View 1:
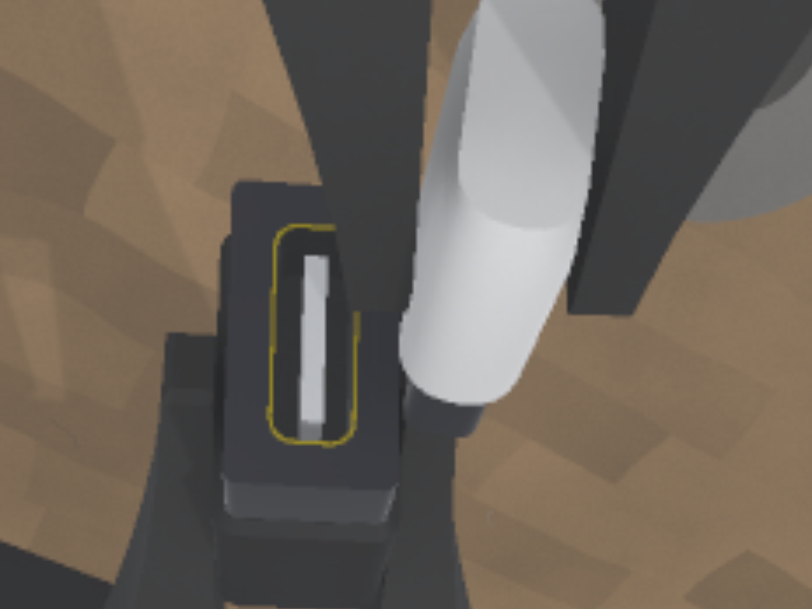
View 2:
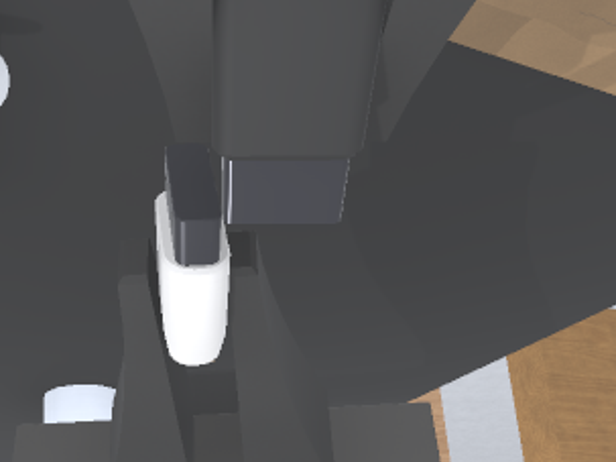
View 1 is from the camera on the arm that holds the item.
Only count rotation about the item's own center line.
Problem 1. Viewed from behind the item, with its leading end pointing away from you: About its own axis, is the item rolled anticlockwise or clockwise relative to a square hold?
clockwise

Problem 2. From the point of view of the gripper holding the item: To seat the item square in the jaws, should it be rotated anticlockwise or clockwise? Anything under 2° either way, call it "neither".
anticlockwise

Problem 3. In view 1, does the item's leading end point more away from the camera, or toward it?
away

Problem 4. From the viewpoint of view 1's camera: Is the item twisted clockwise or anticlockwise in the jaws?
clockwise
